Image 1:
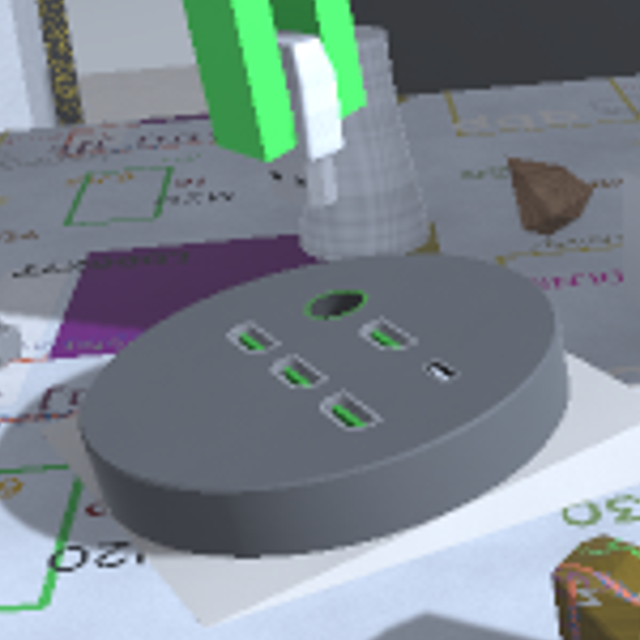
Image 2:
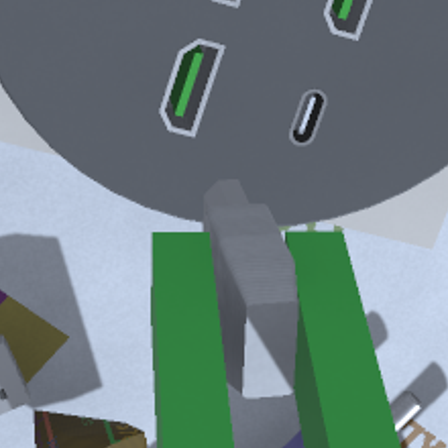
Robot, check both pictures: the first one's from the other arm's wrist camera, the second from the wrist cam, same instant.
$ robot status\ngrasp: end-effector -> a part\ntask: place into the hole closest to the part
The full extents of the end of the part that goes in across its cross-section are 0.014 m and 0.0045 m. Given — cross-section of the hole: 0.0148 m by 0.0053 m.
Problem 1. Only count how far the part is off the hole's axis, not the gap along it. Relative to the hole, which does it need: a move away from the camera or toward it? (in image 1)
away

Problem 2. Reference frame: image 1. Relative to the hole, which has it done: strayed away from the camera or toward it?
toward

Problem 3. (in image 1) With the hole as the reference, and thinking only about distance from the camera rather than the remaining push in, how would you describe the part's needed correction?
Further from the camera

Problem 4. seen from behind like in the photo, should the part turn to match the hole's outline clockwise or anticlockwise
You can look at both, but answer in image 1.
clockwise

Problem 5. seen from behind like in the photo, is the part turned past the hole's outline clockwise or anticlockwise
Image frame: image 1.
anticlockwise

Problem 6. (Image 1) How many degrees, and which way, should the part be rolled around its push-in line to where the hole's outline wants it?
17° clockwise.

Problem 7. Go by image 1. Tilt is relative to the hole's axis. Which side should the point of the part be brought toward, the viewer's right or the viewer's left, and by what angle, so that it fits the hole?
The viewer's right, 6°

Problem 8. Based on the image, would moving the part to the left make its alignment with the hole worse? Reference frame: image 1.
No

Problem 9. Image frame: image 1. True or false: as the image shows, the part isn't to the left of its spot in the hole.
True
